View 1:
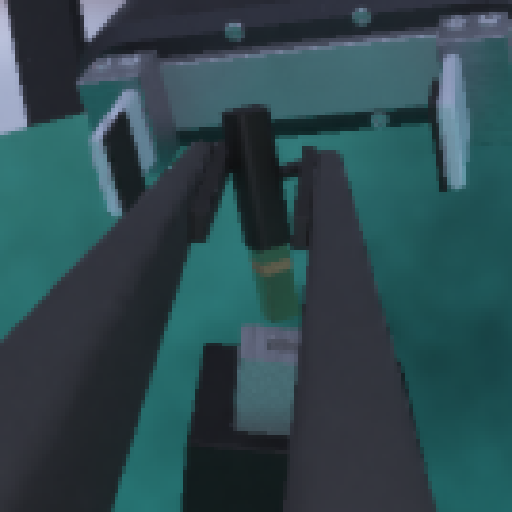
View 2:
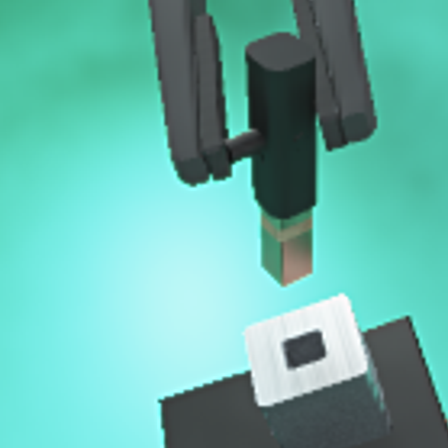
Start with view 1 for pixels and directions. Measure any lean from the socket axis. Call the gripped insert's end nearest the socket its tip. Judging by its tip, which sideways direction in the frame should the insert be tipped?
Left

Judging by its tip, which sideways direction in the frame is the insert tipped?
Right

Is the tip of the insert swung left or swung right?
It's swung right.

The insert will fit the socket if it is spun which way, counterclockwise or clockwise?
clockwise

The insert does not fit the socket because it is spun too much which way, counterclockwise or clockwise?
counterclockwise

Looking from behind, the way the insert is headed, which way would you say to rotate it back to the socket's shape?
Clockwise.

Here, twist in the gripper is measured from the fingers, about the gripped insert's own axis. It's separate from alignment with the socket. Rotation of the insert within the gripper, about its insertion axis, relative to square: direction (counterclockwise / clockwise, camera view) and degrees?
counterclockwise, 27.9°

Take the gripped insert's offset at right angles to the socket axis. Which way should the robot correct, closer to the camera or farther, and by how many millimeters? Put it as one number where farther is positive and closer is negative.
+6.4 mm

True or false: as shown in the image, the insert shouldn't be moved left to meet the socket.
True
